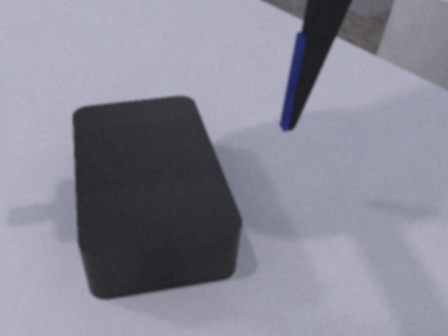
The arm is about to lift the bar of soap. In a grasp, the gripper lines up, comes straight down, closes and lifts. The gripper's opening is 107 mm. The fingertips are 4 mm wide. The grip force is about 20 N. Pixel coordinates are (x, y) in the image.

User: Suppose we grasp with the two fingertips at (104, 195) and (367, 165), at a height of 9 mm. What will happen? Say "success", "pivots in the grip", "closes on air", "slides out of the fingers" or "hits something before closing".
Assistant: hits something before closing
